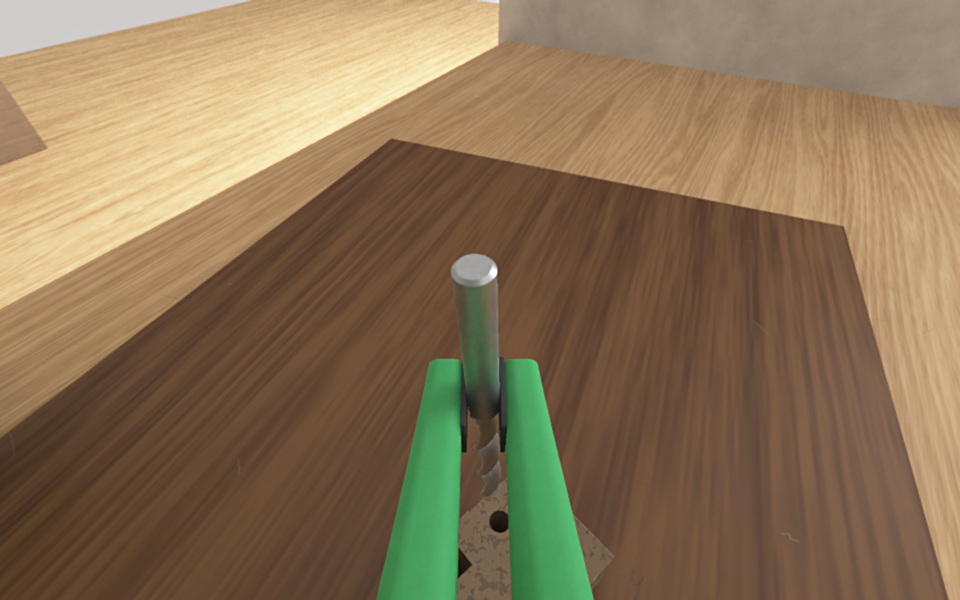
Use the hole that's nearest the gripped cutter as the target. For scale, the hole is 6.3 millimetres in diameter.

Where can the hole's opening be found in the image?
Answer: (499, 521)

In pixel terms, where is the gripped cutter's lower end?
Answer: (490, 490)

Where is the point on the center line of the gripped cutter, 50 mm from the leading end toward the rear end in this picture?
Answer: (482, 392)

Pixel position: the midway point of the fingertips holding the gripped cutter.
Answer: (483, 370)

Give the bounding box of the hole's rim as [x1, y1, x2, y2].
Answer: [489, 510, 510, 532]

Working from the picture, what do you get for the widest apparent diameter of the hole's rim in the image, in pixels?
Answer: 23 px

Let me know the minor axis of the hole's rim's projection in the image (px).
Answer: 21 px

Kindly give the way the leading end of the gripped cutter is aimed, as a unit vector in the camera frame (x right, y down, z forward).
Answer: [0.04, 0.66, 0.75]

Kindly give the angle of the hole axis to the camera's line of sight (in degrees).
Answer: 20.4 degrees

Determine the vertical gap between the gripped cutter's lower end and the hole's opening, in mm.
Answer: 20.5 mm

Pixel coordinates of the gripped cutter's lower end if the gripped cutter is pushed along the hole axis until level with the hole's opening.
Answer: (489, 521)

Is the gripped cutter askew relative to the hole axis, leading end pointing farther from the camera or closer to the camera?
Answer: farther

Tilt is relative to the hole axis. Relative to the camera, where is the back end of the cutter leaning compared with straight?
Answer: Toward the camera

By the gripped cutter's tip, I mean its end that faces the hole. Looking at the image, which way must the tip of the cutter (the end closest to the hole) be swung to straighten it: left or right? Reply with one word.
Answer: left

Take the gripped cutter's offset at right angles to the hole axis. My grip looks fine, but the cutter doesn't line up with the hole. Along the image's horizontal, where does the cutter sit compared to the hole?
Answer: To the left of it.
